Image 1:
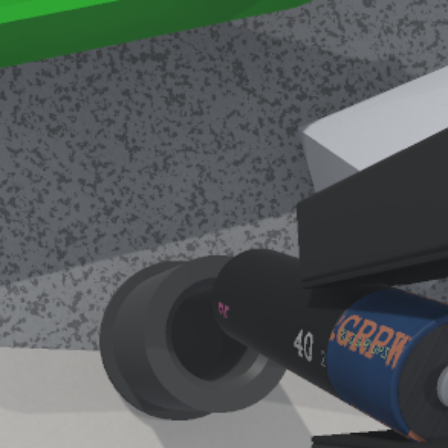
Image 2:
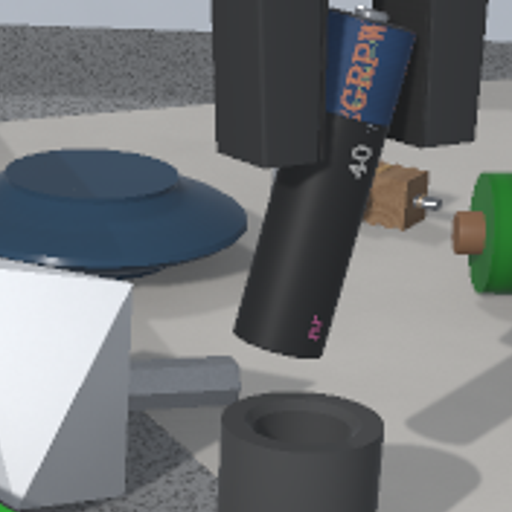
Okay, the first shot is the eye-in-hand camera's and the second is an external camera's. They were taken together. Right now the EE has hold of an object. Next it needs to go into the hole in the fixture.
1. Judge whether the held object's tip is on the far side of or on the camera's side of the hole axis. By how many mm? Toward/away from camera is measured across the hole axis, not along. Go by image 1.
far side, 1.9 mm

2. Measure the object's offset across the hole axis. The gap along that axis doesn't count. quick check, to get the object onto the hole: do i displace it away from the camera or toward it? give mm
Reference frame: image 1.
toward the camera, 1.9 mm

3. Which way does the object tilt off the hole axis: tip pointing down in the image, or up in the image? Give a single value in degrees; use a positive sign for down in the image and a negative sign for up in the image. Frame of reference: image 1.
-15

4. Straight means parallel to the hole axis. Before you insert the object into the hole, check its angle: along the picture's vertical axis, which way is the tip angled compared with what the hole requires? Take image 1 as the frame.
Up
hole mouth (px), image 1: [220, 333]
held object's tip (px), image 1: [255, 295]
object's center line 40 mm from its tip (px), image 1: [402, 359]
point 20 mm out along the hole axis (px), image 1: [268, 325]
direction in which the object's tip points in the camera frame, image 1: [-0.22, -0.24, 0.94]
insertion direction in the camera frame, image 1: [-0.20, 0.02, 0.98]
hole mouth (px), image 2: [302, 421]
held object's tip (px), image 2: [276, 345]
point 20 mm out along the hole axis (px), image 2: [311, 299]
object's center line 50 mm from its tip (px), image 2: [370, 19]
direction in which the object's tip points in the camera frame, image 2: [-0.25, 0.91, 0.34]
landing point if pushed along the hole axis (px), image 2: [272, 423]
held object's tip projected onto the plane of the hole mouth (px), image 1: [225, 303]
